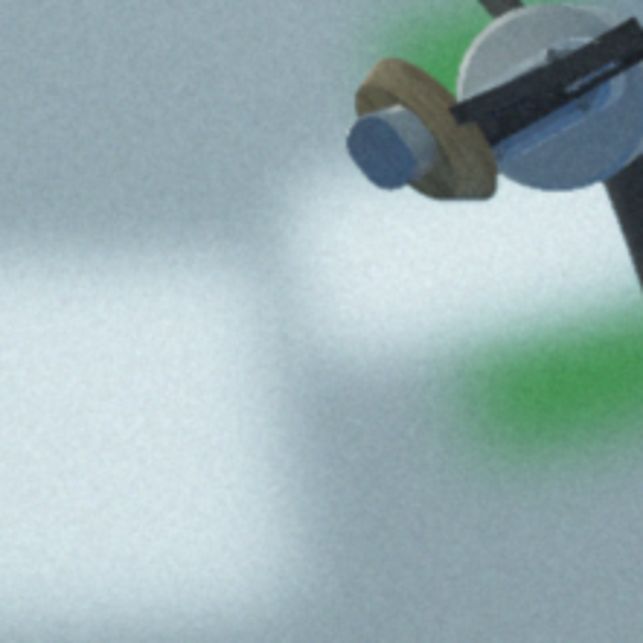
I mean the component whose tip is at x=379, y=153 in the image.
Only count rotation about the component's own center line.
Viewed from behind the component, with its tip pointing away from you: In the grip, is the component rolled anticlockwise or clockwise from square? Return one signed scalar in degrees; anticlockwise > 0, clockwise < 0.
-9
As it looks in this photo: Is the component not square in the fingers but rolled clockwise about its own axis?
no
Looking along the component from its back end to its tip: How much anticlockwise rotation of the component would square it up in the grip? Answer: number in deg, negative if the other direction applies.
9
